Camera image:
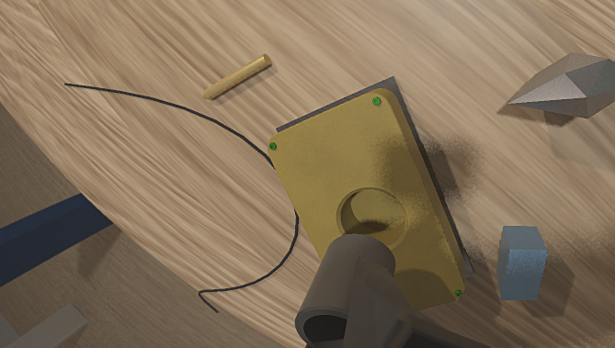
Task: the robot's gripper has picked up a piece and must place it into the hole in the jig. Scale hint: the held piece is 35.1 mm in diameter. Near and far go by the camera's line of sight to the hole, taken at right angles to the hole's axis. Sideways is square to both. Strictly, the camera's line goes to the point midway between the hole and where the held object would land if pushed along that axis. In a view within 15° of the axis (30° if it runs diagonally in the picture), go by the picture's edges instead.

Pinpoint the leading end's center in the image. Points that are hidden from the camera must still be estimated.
(360, 261)
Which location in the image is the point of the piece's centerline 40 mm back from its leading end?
(340, 322)
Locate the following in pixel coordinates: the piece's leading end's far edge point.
(349, 283)
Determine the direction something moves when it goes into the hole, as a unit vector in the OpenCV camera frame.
[0.21, -0.19, 0.96]
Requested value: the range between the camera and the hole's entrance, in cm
20.6 cm
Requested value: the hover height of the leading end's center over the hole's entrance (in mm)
26.1 mm
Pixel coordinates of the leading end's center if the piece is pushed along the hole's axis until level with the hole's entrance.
(371, 237)
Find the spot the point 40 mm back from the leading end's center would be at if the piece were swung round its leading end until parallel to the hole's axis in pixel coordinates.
(338, 311)
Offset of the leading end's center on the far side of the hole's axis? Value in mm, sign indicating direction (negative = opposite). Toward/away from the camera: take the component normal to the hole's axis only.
+9.6
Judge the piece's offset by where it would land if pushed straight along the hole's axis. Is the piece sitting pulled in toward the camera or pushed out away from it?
Pushed out away from the camera, 9.6 mm.
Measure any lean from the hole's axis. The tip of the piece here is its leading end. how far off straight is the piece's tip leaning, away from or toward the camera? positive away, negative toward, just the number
-8.8°
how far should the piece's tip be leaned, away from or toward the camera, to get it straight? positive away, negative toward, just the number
+8.8°
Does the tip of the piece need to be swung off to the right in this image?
Yes.
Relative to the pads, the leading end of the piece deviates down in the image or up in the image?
up
